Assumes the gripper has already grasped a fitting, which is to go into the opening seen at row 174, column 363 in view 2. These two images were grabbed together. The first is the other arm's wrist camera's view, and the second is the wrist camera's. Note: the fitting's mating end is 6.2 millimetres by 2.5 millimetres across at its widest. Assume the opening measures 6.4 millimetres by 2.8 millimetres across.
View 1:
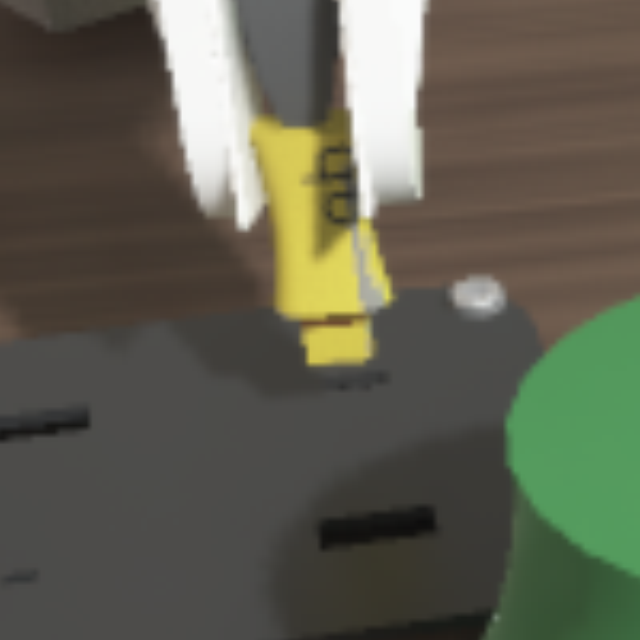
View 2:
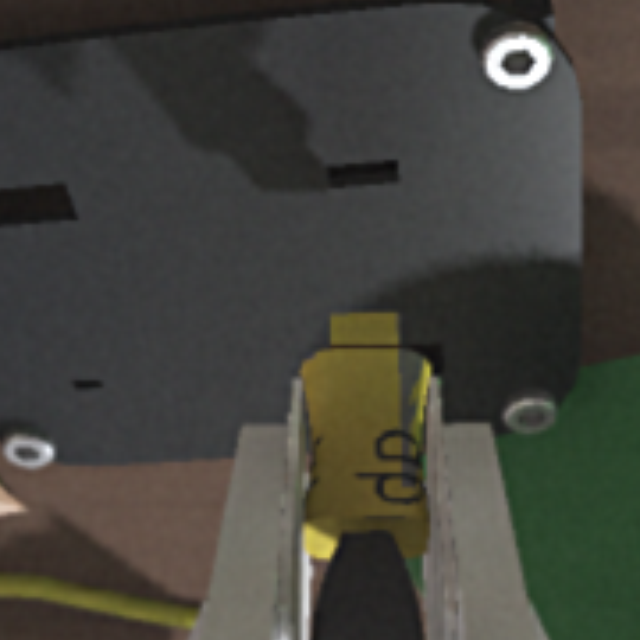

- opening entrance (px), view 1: [355, 380]
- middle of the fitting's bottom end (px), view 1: [341, 356]
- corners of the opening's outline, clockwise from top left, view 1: [323, 378], [385, 369], [387, 383], [325, 391]
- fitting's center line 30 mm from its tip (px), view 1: [295, 54]
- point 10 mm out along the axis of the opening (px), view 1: [343, 295]
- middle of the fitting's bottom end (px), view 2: [365, 323]
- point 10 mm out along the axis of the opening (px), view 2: [364, 253]
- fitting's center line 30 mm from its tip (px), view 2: [367, 606]
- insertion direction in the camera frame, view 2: [-0.01, -0.69, 0.72]
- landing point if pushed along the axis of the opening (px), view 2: [364, 252]
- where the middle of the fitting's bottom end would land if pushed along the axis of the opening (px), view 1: [353, 433]

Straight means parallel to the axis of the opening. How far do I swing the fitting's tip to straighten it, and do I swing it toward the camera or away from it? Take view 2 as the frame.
2°, toward the camera

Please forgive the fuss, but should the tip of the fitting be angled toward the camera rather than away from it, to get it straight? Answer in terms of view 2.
Yes

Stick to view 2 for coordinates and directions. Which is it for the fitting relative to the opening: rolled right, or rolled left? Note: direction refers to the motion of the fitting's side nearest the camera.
right

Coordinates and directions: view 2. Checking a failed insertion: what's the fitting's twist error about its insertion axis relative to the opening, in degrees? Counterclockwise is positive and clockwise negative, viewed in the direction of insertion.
-6°

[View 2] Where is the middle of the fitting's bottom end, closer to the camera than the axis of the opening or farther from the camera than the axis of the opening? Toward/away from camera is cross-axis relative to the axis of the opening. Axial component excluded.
farther

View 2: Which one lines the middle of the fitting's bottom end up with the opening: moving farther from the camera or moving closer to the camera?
closer

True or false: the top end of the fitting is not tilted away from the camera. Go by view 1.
False
